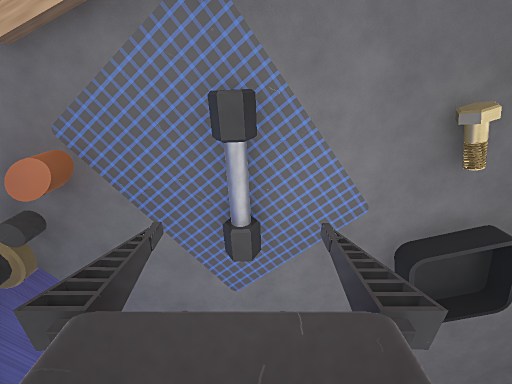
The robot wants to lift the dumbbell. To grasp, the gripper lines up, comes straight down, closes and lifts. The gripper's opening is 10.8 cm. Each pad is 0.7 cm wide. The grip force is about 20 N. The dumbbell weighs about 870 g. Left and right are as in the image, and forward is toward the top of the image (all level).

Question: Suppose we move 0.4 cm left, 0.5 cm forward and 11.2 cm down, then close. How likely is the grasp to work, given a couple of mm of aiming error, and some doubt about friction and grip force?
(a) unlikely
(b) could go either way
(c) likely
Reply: b

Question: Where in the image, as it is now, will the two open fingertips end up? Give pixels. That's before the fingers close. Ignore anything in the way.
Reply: [194, 168] and [290, 170]

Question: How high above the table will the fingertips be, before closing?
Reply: 1.6 cm

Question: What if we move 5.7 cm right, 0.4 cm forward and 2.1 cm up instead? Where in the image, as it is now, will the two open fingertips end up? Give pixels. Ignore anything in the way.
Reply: [246, 240] and [424, 241]

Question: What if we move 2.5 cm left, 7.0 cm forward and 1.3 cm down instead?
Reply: [109, 118] and [286, 122]
